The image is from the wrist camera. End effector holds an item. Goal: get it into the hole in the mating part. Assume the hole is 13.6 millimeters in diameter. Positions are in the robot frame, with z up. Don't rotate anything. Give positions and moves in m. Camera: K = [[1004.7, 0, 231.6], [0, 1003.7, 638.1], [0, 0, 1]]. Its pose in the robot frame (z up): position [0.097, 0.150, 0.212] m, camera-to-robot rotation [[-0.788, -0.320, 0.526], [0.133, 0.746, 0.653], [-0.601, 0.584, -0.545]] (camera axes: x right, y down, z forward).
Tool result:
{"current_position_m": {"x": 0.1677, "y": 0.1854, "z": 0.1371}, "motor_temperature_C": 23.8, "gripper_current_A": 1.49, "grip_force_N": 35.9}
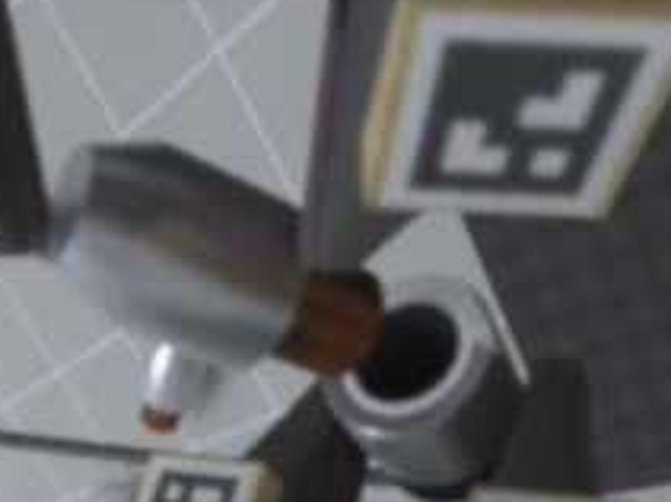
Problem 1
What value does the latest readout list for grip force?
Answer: 35.9 N

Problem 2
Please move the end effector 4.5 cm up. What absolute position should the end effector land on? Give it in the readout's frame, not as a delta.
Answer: {"x": 0.1677, "y": 0.1854, "z": 0.1821}

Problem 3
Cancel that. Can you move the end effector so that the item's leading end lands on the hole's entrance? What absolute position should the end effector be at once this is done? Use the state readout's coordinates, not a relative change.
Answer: {"x": 0.1642, "y": 0.1893, "z": 0.1331}
